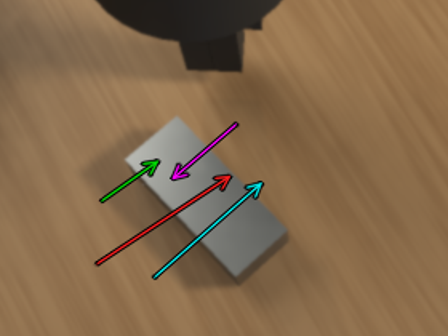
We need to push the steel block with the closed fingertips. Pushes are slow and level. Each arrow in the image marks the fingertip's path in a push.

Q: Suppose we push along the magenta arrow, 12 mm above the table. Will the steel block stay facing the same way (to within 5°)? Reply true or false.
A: false
